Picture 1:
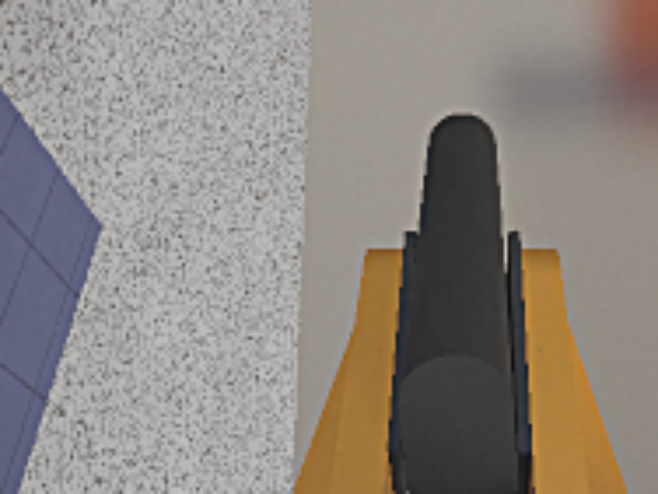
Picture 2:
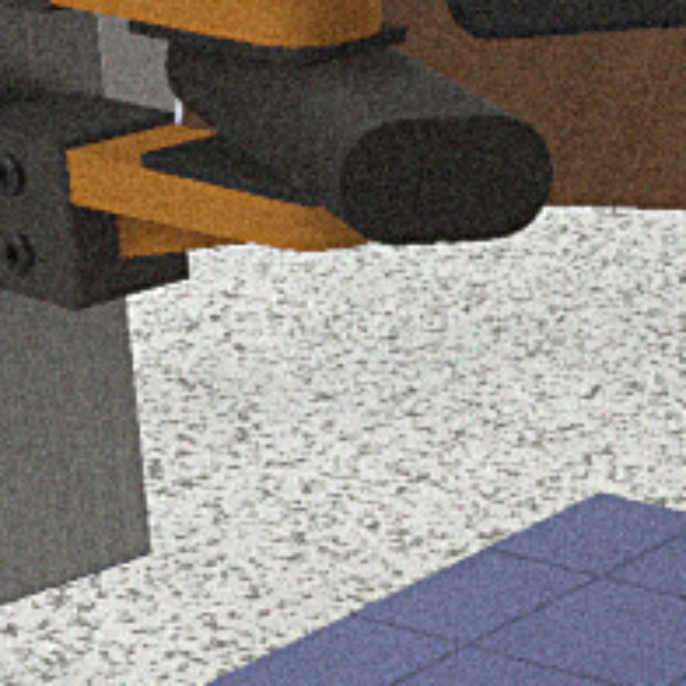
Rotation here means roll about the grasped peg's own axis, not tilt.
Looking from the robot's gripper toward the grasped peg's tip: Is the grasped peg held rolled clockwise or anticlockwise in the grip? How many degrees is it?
4.7° anticlockwise
